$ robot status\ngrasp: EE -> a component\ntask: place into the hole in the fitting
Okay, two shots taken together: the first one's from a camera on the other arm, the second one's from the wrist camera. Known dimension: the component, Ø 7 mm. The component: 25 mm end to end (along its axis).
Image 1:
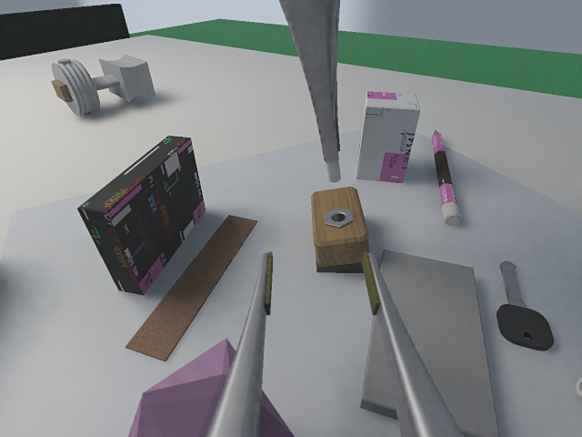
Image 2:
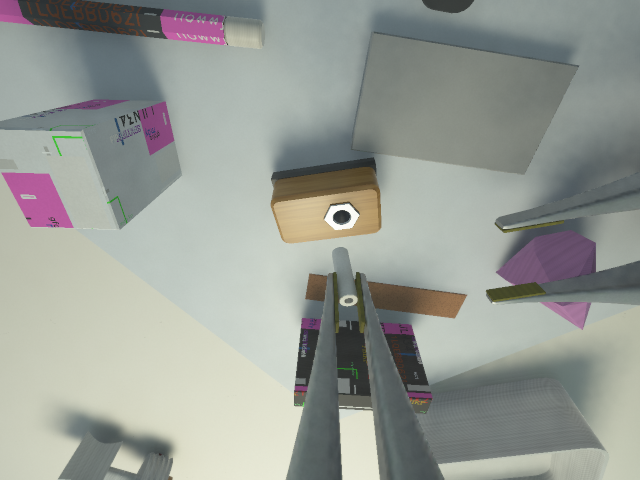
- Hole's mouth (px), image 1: (338, 216)
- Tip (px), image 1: (334, 178)
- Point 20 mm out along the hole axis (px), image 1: (335, 187)
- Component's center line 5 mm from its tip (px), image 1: (333, 170)
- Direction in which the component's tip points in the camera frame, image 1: [0.20, 0.72, 0.67]
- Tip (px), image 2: (339, 252)
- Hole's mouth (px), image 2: (341, 217)
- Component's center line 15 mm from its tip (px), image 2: (344, 280)
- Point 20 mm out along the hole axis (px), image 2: (344, 246)
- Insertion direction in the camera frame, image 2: [0.00, -0.67, 0.74]
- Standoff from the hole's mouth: 24 mm
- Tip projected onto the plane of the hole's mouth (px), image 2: (337, 217)
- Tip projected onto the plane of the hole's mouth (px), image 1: (338, 214)

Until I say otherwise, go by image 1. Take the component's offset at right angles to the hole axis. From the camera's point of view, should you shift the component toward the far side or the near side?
The near side

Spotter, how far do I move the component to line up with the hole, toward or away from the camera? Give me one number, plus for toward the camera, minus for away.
+2 mm

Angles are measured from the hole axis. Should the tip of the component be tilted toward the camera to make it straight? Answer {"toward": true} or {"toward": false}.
{"toward": true}

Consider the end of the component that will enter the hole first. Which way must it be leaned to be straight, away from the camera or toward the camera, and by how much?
Toward the camera, 5°

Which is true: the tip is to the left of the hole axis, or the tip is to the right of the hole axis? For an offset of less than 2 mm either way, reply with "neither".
neither
